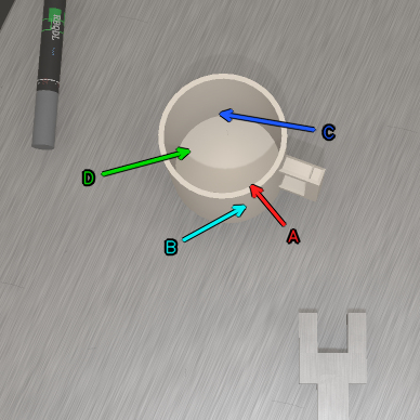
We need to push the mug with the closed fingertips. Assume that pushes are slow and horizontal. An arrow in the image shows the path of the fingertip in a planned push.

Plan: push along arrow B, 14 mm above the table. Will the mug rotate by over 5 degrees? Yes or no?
Yes

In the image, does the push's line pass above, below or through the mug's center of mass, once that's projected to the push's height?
Below it

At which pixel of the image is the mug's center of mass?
(234, 157)

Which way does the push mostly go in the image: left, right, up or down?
right

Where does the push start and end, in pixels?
From (184, 239) to (243, 207)
